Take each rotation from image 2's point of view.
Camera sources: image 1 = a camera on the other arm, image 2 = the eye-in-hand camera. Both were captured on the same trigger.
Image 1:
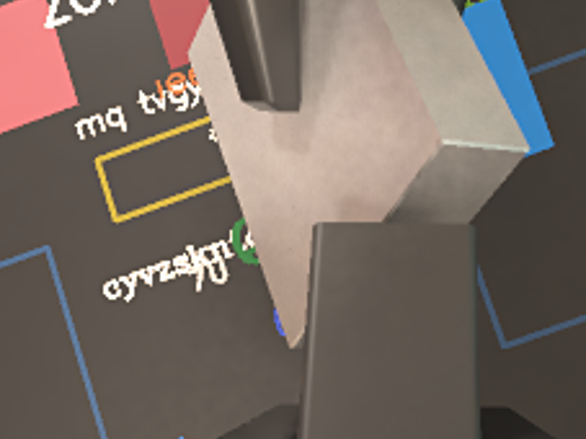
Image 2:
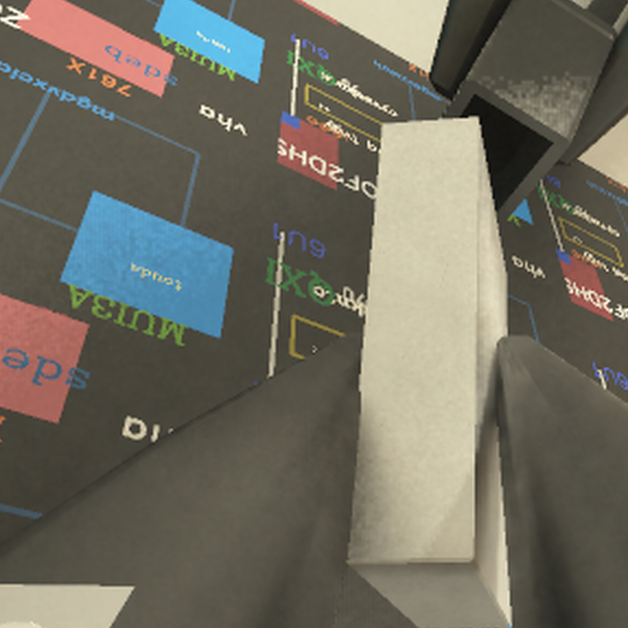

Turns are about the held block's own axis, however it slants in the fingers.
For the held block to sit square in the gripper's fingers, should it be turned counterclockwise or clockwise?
Clockwise

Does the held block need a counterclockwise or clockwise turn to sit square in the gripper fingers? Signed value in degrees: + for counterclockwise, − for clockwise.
-8.4

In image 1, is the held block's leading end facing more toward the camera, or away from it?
Toward
